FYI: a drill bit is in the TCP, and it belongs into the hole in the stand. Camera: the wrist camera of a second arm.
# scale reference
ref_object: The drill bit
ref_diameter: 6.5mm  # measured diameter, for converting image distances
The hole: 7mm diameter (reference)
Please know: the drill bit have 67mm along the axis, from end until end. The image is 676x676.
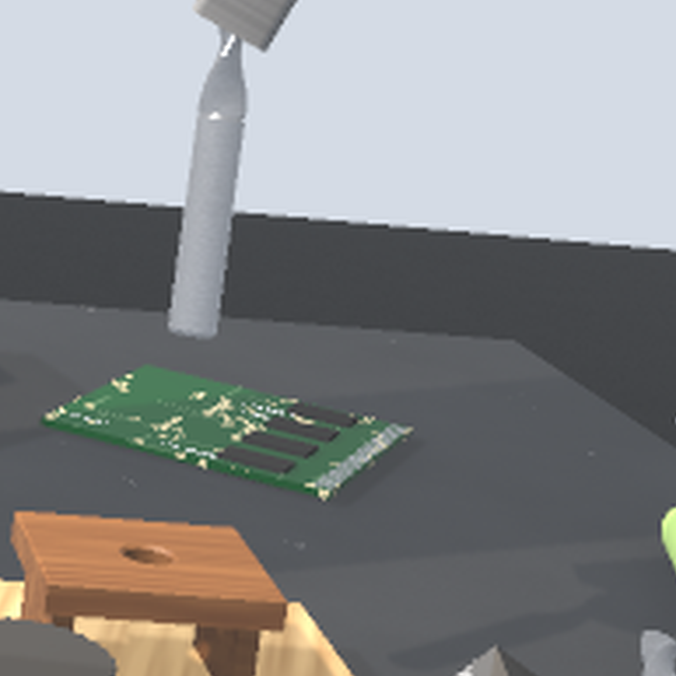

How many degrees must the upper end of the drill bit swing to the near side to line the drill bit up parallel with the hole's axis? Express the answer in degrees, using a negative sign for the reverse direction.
10
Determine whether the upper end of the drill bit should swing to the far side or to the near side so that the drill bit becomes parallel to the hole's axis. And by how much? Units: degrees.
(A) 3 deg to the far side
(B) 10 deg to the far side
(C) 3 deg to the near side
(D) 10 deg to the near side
D
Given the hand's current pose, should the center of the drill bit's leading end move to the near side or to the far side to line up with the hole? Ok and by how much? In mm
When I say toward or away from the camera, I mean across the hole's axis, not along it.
1 mm to the near side
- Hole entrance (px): [148, 554]
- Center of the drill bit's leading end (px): [191, 335]
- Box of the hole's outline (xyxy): [123, 545, 174, 563]
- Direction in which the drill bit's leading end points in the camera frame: [-0.14, 0.99, -0.03]
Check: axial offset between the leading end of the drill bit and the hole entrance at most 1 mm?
No
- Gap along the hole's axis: 31 mm
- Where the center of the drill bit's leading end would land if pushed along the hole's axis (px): [161, 553]
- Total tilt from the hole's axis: 10 deg
